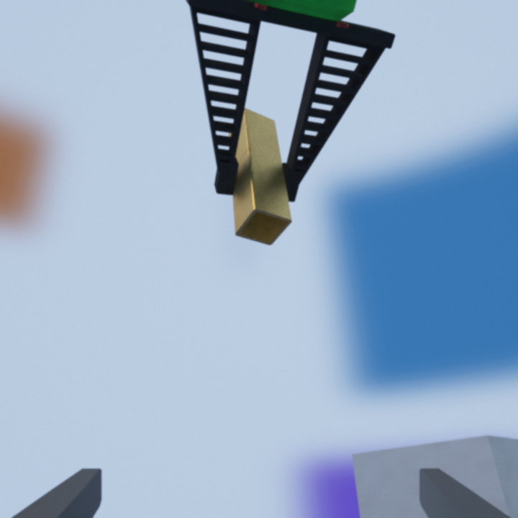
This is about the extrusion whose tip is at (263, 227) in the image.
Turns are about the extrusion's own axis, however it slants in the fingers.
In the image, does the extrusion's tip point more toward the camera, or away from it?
Toward
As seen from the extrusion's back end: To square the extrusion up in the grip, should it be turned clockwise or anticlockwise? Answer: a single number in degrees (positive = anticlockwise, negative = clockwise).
-15
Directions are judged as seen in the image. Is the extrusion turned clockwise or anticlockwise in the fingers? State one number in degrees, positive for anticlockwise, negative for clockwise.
-15
